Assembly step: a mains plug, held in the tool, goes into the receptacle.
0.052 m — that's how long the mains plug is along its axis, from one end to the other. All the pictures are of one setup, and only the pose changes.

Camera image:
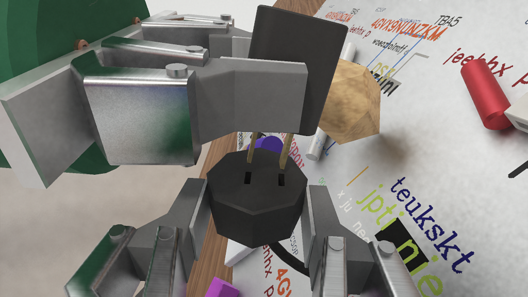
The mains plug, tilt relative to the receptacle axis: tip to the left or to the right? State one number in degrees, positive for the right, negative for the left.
-10.0

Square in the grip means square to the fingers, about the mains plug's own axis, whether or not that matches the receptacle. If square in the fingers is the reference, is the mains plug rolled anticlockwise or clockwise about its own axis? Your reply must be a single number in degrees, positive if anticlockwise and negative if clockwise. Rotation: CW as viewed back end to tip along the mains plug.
+1.5

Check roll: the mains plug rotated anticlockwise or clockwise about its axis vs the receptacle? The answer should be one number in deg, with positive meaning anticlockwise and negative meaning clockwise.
+2.5

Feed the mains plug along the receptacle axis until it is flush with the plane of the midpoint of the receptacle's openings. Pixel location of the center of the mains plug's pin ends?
x=264, y=170

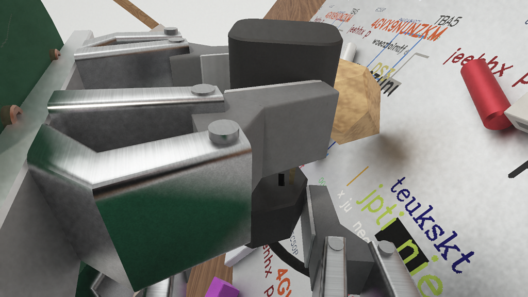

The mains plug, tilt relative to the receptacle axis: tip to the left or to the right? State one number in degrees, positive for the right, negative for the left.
0.0

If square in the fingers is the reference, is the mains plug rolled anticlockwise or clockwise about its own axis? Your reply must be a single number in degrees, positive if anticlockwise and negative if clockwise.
-26.4

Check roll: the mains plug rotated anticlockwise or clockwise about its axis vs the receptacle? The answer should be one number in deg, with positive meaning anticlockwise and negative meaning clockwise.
-2.2

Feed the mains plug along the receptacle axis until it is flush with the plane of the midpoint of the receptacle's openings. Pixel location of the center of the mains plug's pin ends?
x=273, y=181

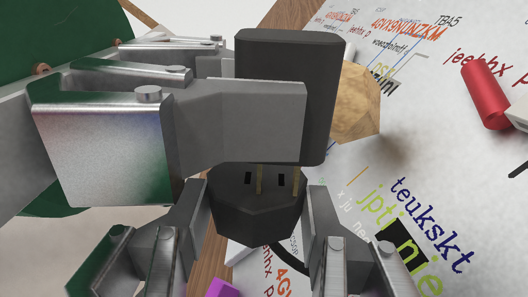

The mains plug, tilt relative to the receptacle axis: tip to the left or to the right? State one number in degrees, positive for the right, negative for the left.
0.0

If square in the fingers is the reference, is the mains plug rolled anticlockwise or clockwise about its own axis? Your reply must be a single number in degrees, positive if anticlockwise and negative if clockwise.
0.0

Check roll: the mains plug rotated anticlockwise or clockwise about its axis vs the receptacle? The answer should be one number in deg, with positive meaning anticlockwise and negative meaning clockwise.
0.0

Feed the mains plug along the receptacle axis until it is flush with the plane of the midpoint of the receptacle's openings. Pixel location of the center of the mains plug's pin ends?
x=276, y=191

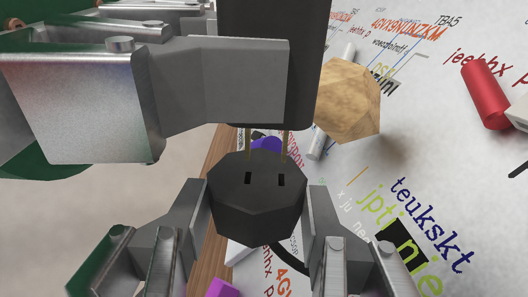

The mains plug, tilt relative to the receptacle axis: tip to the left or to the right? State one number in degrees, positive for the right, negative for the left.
0.0

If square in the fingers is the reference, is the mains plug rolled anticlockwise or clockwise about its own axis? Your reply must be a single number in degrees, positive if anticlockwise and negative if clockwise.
0.0

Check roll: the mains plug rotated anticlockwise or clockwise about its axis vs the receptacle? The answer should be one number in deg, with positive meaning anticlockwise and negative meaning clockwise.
0.0

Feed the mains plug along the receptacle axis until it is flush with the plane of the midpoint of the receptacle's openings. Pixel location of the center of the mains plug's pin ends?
x=264, y=178

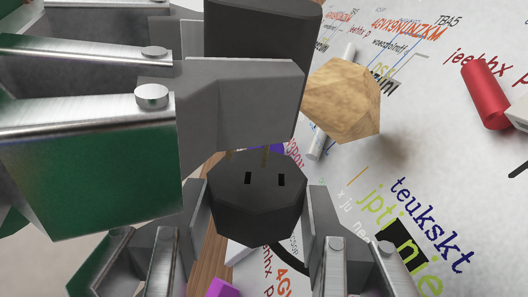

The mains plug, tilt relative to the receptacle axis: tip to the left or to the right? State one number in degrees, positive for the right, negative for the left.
-5.2

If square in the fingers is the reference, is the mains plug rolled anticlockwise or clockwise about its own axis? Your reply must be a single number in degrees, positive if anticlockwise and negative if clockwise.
-24.3

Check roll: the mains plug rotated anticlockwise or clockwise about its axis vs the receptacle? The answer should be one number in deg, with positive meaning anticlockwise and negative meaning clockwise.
-6.0

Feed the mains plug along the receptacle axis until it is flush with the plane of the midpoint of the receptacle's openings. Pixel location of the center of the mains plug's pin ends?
x=246, y=177

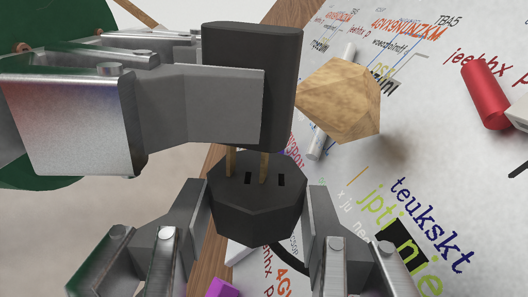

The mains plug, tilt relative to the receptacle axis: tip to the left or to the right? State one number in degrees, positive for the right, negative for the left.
-1.9

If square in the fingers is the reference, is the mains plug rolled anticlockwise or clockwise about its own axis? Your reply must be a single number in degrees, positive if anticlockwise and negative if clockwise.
-11.8

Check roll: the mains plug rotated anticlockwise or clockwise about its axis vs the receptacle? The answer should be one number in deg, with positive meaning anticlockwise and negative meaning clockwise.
-11.8

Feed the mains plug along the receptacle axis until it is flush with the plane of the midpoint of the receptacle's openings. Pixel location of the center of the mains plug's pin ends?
x=246, y=177

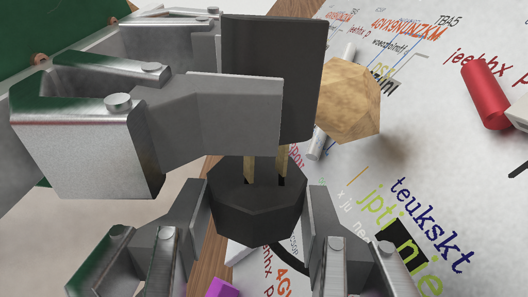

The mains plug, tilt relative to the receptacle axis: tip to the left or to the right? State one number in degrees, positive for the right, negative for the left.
-0.7

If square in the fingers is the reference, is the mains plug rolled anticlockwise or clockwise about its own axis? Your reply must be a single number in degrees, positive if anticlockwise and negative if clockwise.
+29.3

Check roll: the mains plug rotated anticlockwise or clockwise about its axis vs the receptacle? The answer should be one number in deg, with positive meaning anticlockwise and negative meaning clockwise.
+26.0

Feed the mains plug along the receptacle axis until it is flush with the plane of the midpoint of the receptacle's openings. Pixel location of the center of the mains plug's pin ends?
x=264, y=183

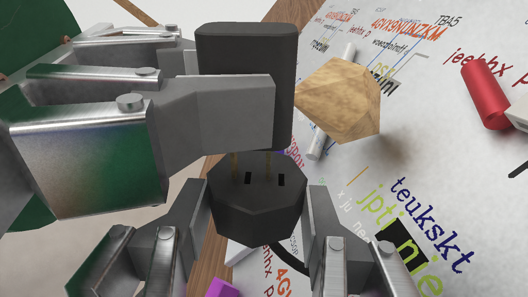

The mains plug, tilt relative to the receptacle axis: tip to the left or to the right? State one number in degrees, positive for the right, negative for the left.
+1.9

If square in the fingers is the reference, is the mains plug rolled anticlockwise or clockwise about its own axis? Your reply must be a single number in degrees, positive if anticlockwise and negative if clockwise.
-11.5

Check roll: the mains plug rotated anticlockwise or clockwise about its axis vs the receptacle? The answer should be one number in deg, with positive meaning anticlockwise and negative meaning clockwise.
0.0

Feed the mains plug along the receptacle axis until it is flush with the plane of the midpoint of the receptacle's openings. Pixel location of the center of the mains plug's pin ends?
x=251, y=175
